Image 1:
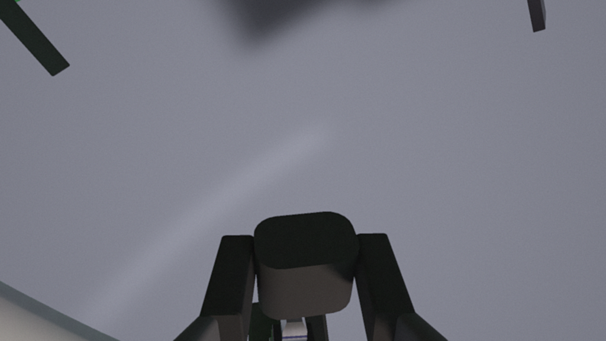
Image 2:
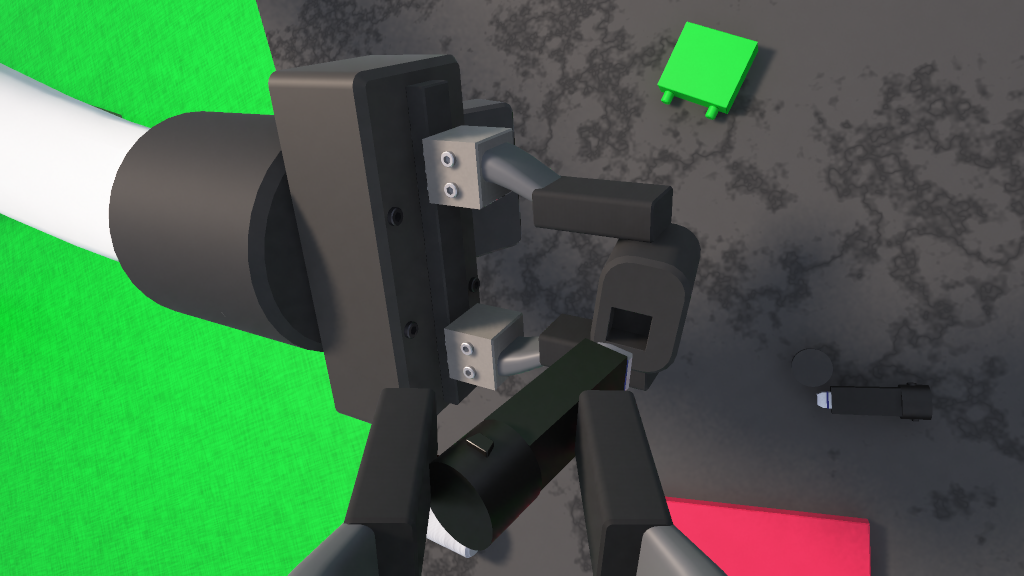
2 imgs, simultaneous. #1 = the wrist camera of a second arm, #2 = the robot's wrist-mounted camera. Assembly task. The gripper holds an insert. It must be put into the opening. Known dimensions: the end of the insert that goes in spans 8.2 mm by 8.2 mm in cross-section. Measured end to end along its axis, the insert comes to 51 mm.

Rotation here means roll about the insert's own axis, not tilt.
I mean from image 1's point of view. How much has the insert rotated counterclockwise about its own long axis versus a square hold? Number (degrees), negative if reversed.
-2
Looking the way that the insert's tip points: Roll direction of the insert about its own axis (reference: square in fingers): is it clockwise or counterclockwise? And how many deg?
counterclockwise, 2°
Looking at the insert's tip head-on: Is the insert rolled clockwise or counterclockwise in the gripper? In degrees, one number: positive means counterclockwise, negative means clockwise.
-2
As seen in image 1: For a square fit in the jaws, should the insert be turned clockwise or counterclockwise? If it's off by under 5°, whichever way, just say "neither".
neither
